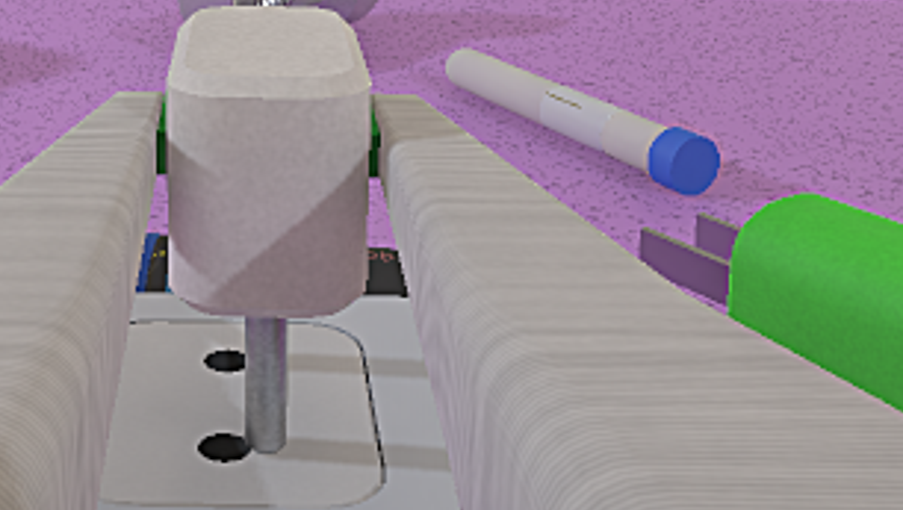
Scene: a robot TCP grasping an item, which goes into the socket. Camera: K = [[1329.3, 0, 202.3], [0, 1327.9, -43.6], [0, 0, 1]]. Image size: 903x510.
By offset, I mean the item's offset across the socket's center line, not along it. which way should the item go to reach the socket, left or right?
left
